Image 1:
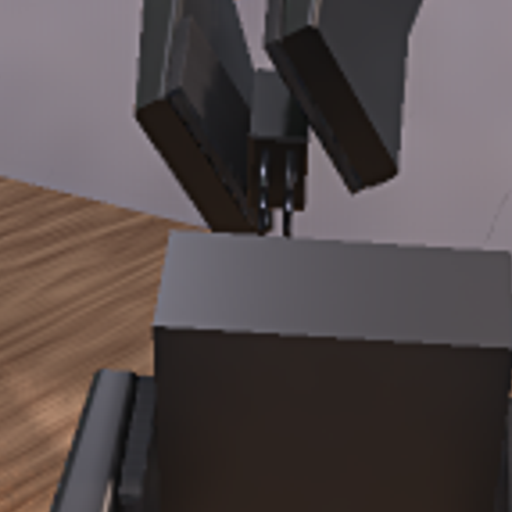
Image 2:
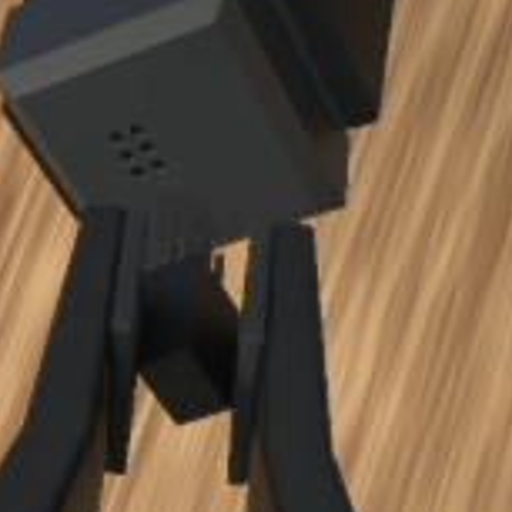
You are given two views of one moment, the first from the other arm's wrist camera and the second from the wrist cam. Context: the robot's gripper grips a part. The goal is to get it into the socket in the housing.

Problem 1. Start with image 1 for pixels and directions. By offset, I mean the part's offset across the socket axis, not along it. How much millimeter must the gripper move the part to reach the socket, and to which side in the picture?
10 mm to the right

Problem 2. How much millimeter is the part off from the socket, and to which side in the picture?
10 mm to the left

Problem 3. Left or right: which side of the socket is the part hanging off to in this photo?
left

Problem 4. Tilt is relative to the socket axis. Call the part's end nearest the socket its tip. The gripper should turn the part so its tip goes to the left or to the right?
So the tip goes to the left.

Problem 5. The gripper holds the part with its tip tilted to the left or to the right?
The tip is tilted to the right.

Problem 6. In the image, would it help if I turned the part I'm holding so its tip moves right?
No
